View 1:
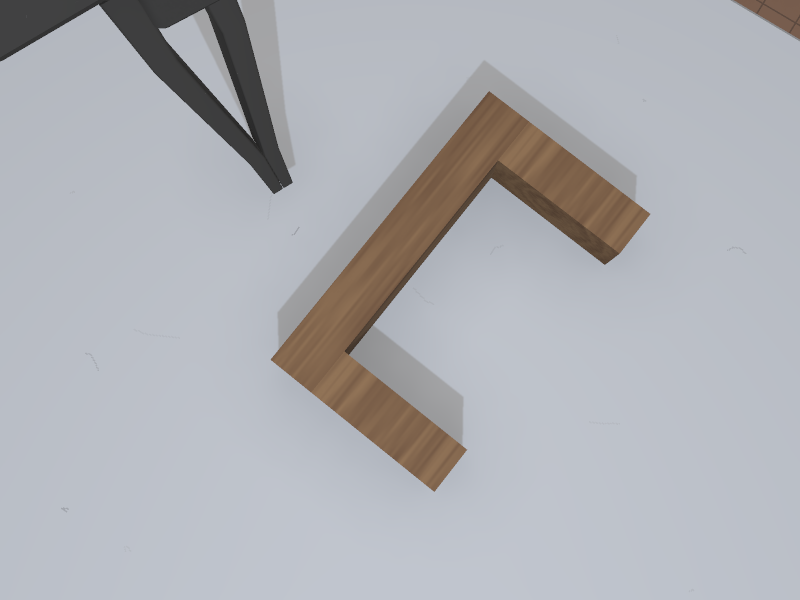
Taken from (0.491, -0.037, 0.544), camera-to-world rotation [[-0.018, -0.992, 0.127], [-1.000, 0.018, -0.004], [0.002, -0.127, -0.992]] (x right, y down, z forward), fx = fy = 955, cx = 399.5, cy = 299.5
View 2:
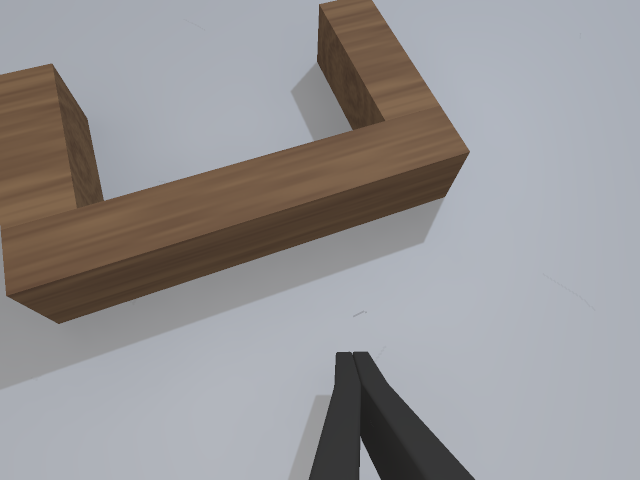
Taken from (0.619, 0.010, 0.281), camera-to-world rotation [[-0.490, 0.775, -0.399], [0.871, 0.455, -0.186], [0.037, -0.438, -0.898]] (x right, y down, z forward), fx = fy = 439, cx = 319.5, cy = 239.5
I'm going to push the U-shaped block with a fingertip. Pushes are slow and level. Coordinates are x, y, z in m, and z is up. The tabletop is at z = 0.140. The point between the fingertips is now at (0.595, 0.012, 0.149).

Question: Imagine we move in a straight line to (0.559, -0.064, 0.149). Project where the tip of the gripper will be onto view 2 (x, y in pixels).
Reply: (208, 177)

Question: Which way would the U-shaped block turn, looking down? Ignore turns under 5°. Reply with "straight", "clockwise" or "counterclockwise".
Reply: clockwise

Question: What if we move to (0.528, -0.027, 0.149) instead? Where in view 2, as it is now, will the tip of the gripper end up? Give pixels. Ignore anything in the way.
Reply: (340, 157)

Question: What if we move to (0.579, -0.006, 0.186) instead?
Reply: (329, 251)

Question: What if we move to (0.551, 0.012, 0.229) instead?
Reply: (520, 68)

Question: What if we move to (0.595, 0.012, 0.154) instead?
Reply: (353, 374)
